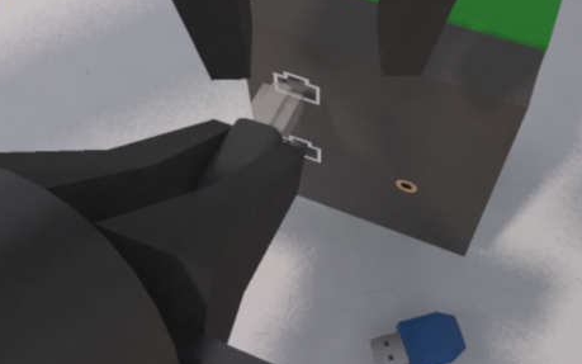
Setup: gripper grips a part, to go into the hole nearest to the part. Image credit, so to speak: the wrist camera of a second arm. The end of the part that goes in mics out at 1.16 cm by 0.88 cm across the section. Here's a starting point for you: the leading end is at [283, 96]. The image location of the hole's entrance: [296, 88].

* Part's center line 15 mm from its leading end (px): [260, 136]
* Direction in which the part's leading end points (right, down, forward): [0.39, -0.69, 0.61]
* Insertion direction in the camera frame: [0.39, -0.78, 0.49]
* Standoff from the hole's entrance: 9.2 mm
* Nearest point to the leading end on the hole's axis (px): [284, 113]
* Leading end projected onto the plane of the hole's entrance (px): [296, 70]

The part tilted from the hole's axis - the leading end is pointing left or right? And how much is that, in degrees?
Right, 3°

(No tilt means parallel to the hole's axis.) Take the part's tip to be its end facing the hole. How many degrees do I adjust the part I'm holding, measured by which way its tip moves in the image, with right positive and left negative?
-3°

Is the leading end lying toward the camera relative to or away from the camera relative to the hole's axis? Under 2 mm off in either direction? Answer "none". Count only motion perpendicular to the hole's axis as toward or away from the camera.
Toward

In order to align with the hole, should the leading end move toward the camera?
No

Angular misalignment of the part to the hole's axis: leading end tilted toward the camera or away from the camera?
Away
